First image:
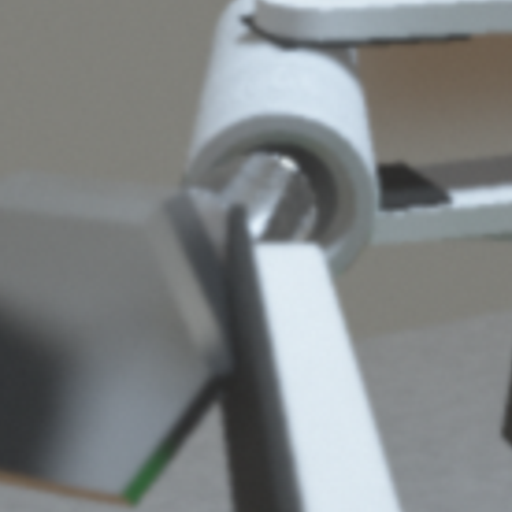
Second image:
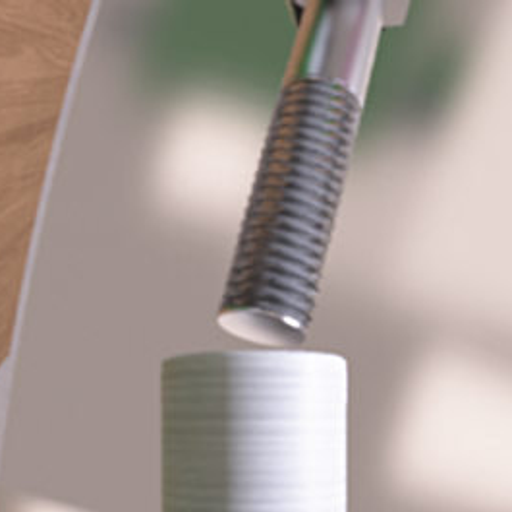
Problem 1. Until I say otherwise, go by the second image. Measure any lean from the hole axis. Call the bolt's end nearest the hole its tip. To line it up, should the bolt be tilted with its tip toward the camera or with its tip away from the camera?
Tilt it 10° with its tip away from the camera.
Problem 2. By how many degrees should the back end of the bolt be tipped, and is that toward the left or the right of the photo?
14°, toward the left.
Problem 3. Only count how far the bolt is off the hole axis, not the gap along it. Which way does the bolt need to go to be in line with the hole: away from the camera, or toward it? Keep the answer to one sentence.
It needs to go toward the camera.
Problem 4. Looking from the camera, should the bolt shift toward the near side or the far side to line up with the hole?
Near side
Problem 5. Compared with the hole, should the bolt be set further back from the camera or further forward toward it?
Further forward
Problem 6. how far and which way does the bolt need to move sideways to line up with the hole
0.9 mm left
